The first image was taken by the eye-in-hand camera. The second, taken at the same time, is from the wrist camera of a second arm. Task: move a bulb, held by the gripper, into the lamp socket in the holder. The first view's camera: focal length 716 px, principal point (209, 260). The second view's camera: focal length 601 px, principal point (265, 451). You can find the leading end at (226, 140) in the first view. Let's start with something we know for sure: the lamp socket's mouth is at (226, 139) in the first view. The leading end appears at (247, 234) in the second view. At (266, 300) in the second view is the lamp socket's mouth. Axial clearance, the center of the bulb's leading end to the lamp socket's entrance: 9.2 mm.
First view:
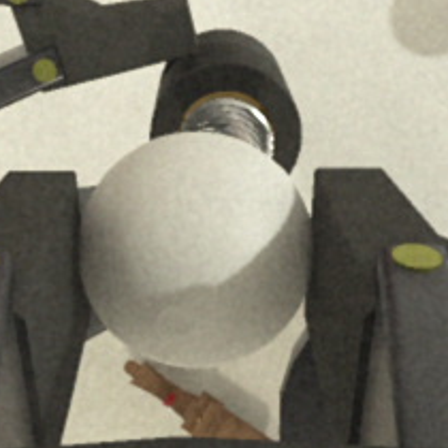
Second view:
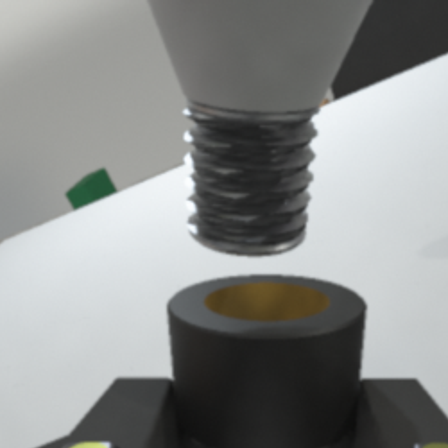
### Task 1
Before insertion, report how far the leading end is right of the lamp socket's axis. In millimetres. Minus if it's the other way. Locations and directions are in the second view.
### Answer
-3
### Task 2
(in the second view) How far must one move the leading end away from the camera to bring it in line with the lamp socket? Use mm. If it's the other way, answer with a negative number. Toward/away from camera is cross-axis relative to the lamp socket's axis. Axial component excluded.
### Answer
-1
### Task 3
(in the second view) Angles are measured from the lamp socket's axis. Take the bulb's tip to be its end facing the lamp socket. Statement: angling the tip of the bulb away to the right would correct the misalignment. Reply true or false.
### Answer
true
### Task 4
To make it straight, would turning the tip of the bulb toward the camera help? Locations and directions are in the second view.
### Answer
Yes
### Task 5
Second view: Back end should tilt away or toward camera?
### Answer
away
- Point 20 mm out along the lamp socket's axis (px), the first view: (229, 177)
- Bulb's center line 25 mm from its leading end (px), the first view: (207, 208)
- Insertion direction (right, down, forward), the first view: [-0.01, -0.47, 0.88]
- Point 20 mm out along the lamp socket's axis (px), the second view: (267, 148)
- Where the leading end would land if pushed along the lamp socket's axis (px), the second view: (248, 299)
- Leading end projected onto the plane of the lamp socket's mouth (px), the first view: (225, 125)
